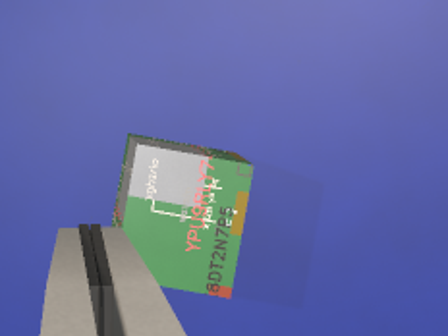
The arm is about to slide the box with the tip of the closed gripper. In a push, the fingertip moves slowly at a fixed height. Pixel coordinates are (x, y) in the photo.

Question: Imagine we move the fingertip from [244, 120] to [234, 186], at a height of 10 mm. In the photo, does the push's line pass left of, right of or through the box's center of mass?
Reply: Right of it

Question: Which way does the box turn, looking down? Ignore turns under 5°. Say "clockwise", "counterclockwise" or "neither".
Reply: clockwise
